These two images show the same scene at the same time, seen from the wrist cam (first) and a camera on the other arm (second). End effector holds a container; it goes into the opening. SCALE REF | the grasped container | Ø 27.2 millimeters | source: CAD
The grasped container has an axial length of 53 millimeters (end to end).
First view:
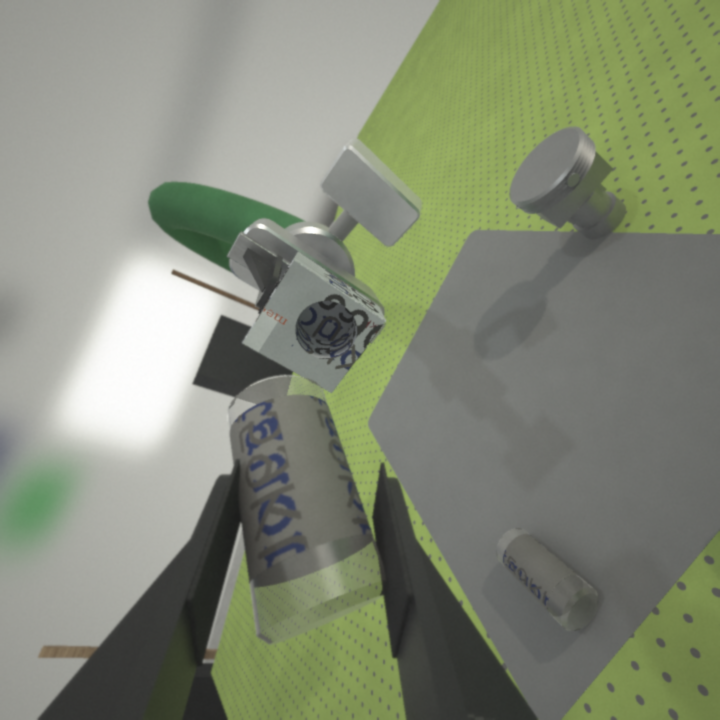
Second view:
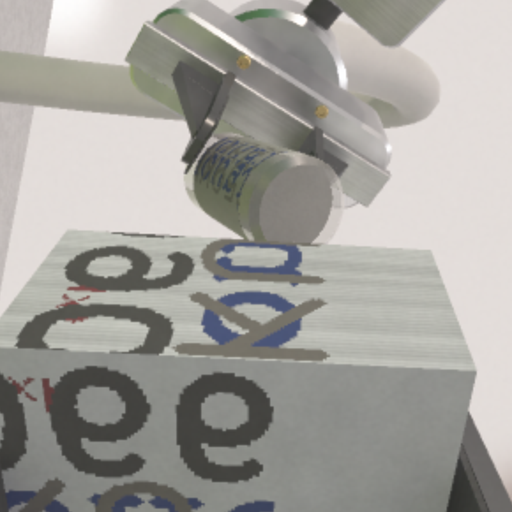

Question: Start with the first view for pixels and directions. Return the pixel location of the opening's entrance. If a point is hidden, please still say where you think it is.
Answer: (326, 330)
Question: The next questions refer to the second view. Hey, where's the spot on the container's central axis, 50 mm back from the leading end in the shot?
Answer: (226, 175)
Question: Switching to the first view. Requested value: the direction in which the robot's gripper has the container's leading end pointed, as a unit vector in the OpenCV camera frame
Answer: [-0.33, -0.74, 0.59]
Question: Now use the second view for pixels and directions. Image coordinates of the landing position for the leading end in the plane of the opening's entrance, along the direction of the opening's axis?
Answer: (300, 390)
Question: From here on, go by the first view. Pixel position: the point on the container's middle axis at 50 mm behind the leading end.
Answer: (324, 600)
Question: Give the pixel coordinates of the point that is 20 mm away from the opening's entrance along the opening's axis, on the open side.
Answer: (326, 347)
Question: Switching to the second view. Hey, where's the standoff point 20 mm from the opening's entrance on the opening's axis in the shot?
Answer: (232, 277)
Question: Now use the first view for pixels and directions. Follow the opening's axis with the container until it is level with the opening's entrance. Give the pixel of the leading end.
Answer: (294, 328)
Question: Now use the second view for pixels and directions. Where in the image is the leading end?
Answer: (302, 210)
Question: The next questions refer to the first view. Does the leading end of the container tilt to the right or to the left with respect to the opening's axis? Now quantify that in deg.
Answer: Left, 20°
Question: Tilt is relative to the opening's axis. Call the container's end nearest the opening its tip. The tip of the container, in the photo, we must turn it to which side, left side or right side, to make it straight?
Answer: right
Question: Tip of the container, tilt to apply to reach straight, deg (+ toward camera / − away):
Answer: -24°
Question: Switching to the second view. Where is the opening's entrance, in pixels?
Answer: (218, 350)
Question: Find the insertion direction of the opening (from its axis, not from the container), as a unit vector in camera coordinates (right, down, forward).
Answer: [0.01, 0.39, -0.92]
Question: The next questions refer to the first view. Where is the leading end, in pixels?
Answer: (276, 400)
